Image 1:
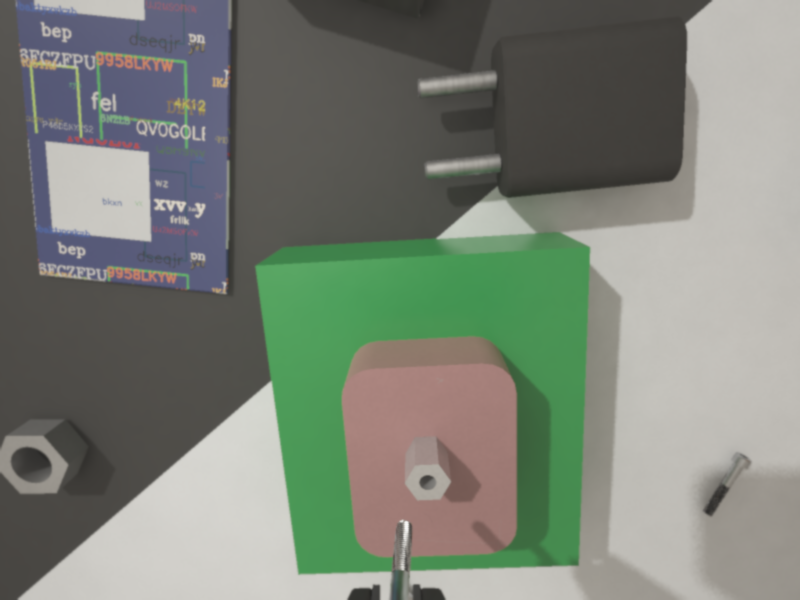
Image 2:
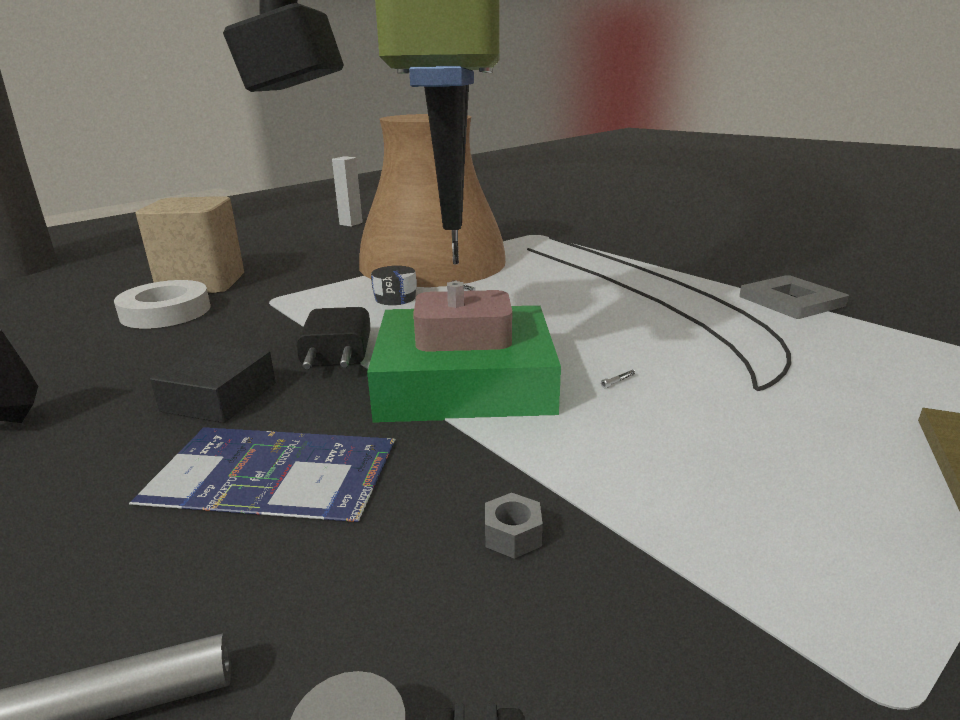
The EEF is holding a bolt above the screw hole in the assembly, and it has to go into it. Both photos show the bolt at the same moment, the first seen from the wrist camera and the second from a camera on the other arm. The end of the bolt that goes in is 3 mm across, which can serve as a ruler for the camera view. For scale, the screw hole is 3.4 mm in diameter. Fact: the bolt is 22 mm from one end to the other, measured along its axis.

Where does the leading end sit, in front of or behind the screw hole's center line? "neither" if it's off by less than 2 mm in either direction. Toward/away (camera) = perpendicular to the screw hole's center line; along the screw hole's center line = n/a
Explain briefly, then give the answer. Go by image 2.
Image 2: leading end at (455, 263), screw hole at (455, 284)
Image 1: leading end at (404, 526), screw hole at (427, 482)
Let g be the gap along the axis, d the offset away from image 2's camera, and s the offset to the right in image 2
s ≈ 0.6 mm
In image 2 it looks 9.5 mm out along the axis: 0.95 g + 0.33 d = 9.5
In image 1 it looks -4.5 mm across the axis (right is positive): 1.0 d + 0.02 s = -4.5
Solving: g = 11.6 mm, d = -4.5 mm
Final answer: in front

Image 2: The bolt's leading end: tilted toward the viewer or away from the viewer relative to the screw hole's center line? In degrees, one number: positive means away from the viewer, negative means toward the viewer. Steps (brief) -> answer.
If it were straight, the bolt would be seen about 73° from end-on
It's seen about 71° from end-on
Its tail end leans 73 - 71 = 2° toward the viewer, so its leading end points away from the viewer
Final answer: 2
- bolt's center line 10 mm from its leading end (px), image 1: (400, 570)
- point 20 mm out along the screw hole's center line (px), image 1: (431, 559)
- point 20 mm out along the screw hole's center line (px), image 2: (453, 243)
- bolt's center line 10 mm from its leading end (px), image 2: (455, 242)
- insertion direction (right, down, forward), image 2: [0.02, 0.90, 0.44]
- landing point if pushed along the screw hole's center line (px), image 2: (456, 287)
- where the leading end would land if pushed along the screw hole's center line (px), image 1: (405, 486)
